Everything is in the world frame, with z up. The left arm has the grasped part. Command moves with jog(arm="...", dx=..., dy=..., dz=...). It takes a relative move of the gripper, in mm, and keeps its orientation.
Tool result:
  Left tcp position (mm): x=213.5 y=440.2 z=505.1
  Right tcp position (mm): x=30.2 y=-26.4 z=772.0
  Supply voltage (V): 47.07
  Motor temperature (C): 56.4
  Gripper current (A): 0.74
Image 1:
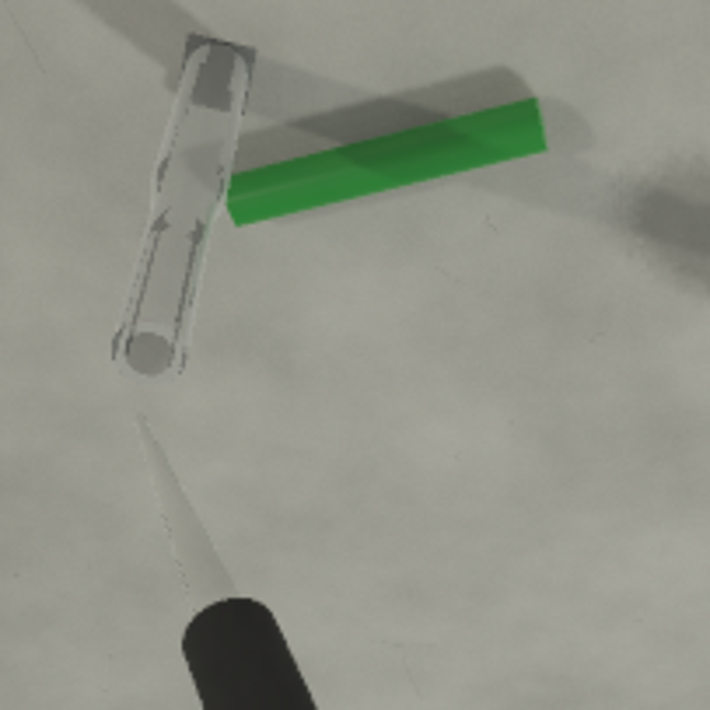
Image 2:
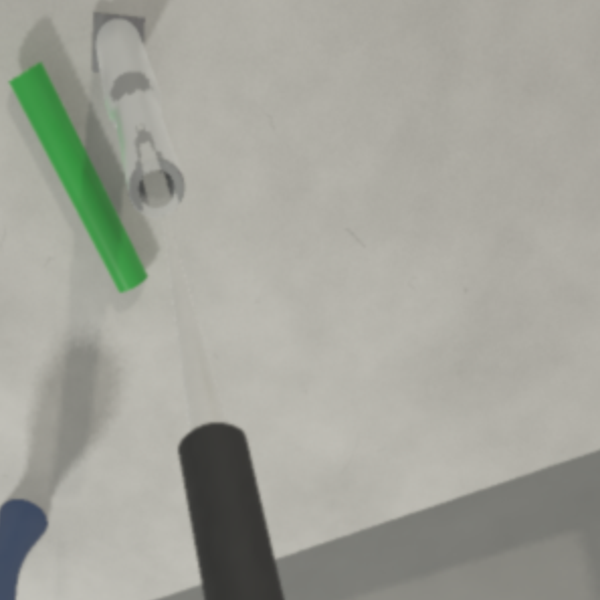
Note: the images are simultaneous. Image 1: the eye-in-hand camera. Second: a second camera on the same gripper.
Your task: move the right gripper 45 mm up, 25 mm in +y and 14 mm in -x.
jog(arm="right", dx=-14.0, dy=25.0, dz=45.0)
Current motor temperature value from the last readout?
56.4 C
